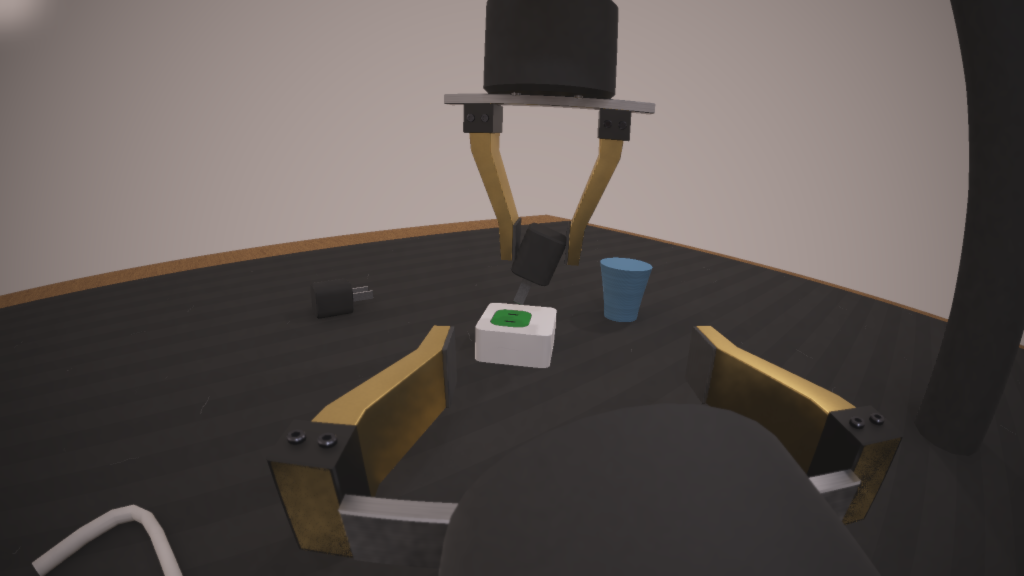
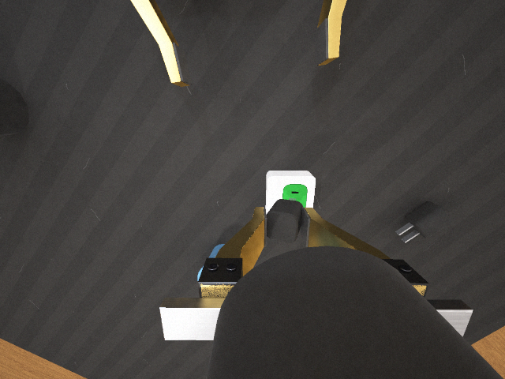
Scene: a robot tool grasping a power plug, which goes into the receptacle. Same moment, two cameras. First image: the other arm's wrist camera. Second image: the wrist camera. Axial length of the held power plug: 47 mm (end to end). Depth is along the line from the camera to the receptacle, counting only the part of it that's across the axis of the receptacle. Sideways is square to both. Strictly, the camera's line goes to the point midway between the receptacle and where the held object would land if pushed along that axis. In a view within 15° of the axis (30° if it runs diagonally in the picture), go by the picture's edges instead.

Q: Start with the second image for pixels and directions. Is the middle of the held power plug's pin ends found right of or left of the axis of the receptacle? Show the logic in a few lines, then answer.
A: Tip at (292, 205), receptacle at (294, 198)
Gap along the axis ≈ 11.9 mm
Pushed straight in, it lands at (290, 200)
Its miss has a component of 4.7 px left
Scale that way ≈ 1.02 px/mm
Offset = 4.7 / 1.02 = 4.6 mm
=> Left

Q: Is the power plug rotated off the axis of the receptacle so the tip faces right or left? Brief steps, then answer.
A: Tip at (292, 205)
30 mm back along its center line: (285, 218)
If it were straight, that would be at (298, 220)
The difference has a component of 11.1 px left
At about 1.24 px/mm, that's 11.1 / 1.24 = 9.0 mm
Its tail end leans asin(9.0 / 30) = 17° that way, so its tip points right
=> Right

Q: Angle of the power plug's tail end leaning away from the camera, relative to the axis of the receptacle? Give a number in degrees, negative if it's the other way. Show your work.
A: Tip at (292, 205)
30 mm back along its center line: (285, 218)
If it were straight, that would be at (298, 220)
The difference has a component of 5.4 px toward the camera
At about 1.1 px/mm, that's 5.4 / 1.1 = 4.9 mm
Its tail end leans asin(4.9 / 30) = 9° that way, so its tip points away from the camera
=> -9
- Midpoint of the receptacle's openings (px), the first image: (511, 317)
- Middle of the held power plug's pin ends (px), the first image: (519, 299)
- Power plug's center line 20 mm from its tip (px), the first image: (531, 271)
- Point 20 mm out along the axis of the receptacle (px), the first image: (512, 287)
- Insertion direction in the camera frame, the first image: [-0.04, 0.95, 0.31]
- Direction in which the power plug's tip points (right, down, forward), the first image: [-0.37, 0.86, 0.35]
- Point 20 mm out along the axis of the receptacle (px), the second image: (298, 206)
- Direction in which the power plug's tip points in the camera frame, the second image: [0.34, -0.30, 0.89]
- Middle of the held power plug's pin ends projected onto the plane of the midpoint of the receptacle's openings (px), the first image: (518, 317)
